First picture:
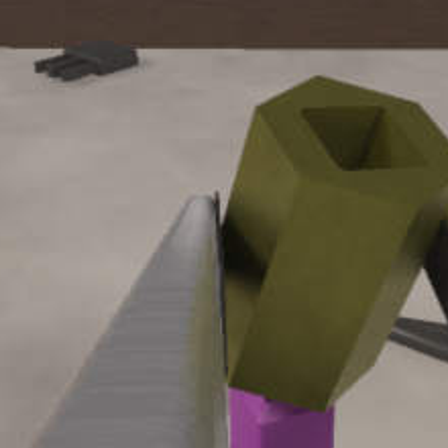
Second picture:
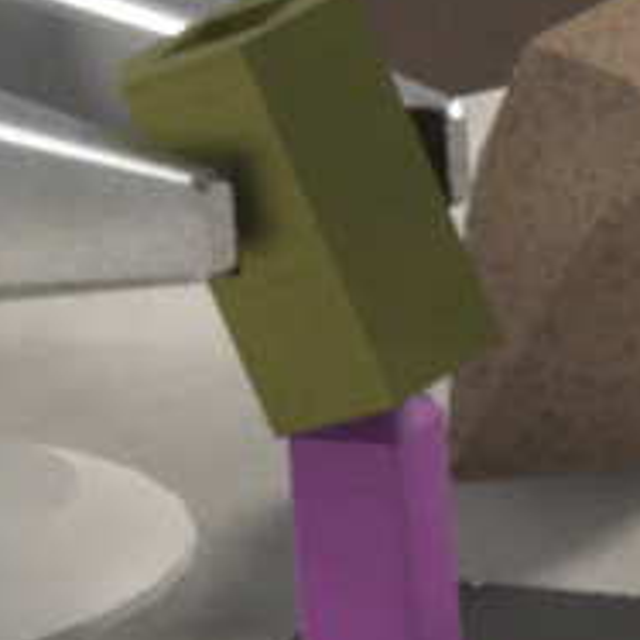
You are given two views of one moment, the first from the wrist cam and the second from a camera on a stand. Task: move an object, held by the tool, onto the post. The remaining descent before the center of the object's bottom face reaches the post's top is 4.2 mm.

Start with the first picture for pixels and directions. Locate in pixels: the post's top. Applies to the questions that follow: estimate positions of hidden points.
(281, 380)
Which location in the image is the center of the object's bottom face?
(284, 342)
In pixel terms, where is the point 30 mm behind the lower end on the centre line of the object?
(343, 189)
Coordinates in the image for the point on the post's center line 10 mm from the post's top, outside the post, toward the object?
(281, 324)
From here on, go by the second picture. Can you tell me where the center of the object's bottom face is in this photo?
(384, 371)
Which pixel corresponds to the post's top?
(364, 403)
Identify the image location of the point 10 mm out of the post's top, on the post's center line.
(357, 307)
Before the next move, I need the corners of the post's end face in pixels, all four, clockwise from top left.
(296, 415), (339, 385), (432, 391), (391, 421)
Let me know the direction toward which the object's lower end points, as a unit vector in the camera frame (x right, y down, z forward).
[0.39, 0.91, 0.15]
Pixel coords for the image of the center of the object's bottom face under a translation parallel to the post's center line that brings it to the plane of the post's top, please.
(387, 411)
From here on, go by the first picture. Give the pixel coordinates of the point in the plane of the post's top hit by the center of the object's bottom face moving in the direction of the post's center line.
(284, 364)
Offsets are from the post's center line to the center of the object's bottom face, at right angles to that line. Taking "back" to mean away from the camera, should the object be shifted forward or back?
forward
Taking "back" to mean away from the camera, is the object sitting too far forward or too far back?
too far back
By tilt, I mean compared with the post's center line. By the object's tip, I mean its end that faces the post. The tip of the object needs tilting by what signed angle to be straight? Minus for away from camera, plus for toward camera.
+12°
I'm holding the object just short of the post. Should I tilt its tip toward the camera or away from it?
Toward the camera.
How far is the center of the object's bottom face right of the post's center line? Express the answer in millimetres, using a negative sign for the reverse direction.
0
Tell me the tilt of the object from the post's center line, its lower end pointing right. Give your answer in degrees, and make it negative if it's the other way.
-15
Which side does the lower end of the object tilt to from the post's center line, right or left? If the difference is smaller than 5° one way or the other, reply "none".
left
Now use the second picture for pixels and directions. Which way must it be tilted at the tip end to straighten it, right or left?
left
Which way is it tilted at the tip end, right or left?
right
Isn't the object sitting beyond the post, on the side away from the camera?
No
